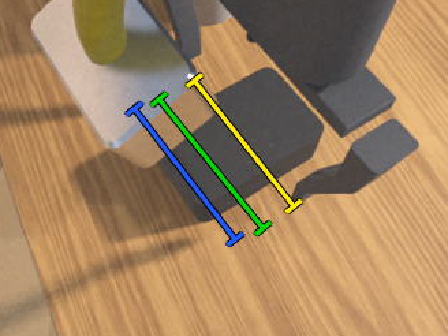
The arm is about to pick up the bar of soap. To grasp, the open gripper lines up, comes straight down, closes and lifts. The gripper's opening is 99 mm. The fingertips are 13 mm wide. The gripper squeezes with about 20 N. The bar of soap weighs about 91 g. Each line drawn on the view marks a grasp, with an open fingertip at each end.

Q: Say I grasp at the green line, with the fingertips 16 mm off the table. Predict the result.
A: It's held firmly, and lifts cleanly.
